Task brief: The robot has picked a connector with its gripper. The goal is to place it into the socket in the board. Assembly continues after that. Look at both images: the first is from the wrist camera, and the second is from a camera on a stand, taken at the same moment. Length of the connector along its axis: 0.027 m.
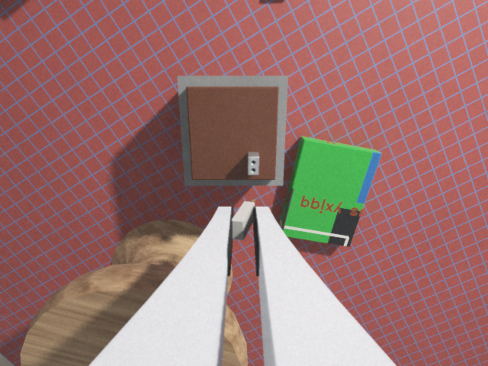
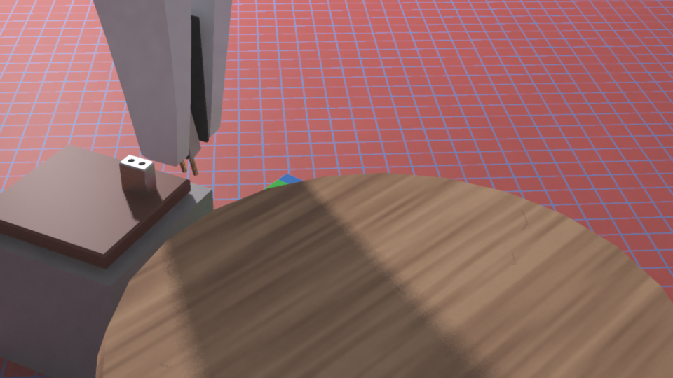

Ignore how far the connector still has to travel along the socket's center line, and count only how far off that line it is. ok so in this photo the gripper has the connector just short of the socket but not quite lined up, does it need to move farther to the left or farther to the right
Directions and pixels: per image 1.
farther to the right

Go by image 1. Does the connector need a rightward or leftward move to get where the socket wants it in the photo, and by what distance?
Rightward, 1.4 mm

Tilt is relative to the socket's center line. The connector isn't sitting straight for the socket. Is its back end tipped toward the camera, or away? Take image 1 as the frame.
Toward

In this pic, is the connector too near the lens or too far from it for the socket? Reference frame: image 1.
Too far

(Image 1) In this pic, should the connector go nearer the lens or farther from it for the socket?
Nearer

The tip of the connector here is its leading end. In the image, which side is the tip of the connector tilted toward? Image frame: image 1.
Right

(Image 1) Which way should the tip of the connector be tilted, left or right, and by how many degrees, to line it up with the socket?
Left, 14.2 degrees
